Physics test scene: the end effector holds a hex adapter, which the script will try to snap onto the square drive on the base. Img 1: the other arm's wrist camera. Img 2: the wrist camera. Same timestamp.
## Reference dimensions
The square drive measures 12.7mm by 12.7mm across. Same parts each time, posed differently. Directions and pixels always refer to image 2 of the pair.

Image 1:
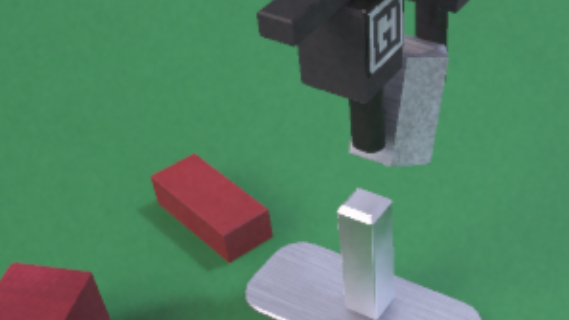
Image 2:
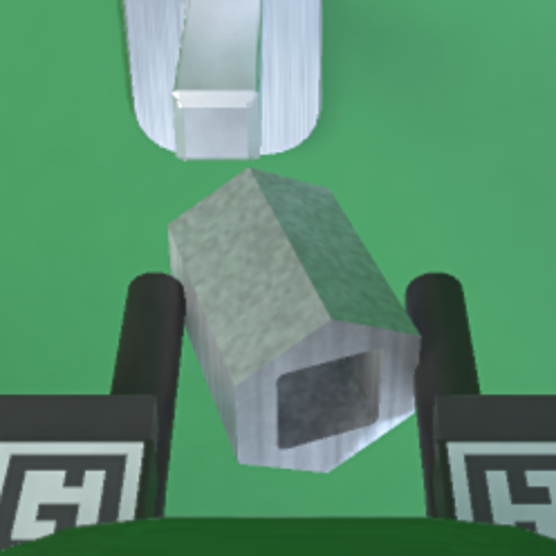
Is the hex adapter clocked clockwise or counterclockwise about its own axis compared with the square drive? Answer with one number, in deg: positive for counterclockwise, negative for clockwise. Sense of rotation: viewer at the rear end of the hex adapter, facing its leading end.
0

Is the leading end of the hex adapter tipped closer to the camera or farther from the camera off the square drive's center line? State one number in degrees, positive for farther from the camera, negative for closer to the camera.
2

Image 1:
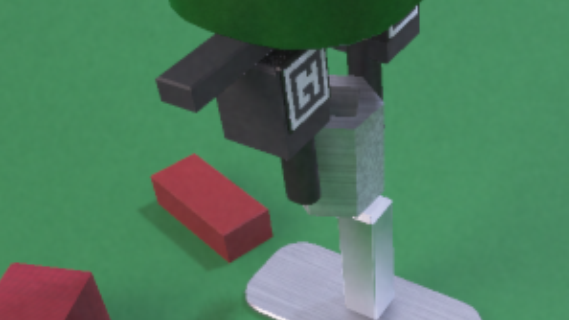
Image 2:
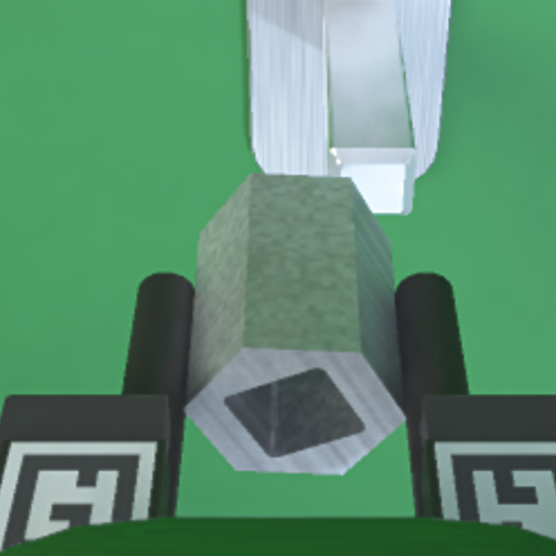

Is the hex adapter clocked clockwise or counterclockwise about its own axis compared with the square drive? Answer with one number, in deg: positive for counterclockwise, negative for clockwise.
26

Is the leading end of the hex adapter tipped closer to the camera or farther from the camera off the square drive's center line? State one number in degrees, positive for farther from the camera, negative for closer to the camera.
-2

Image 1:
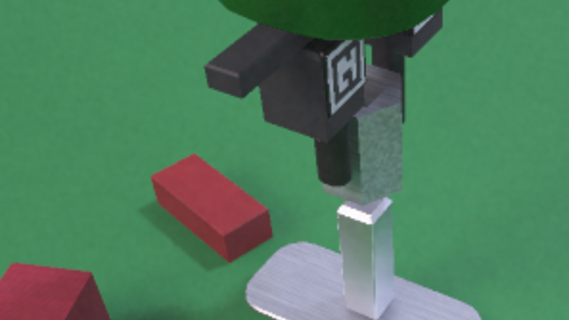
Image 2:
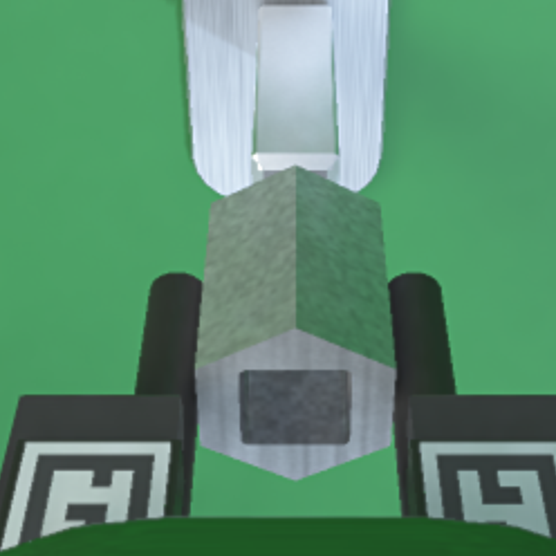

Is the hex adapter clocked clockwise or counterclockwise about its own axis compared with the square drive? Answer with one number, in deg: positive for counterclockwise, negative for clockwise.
0

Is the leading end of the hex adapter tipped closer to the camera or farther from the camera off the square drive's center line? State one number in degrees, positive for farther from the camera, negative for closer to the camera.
0
